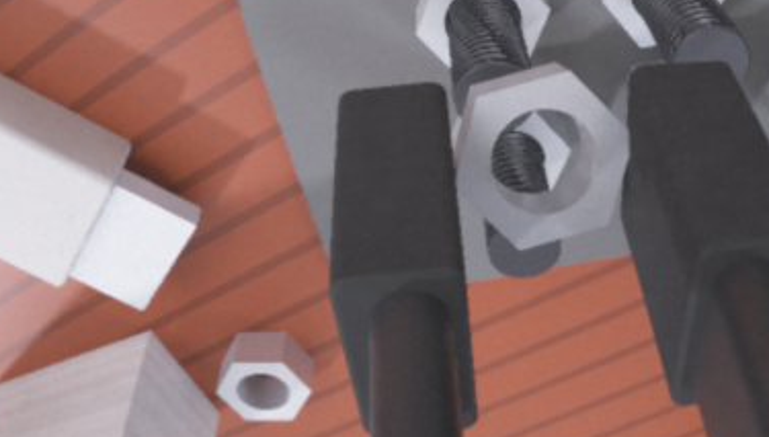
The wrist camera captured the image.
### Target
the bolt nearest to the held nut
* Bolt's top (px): (495, 99)
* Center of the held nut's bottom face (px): (532, 145)
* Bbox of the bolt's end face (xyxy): [454, 62, 536, 134]
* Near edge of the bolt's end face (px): (488, 63)
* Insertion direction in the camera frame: [-0.05, -0.66, 0.75]
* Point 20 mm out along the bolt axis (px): (511, 200)
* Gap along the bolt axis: 10 mm
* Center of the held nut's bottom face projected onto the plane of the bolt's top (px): (522, 98)
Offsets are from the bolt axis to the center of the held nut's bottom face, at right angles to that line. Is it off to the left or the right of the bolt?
right
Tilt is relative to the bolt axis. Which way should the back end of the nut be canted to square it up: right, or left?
It should be canted left.
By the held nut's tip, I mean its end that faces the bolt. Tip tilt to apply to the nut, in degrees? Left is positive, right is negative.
-5°
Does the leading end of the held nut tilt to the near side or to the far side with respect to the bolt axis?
Far side
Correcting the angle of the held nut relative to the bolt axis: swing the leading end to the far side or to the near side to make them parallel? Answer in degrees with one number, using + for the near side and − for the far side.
21
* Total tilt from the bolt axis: 21 deg
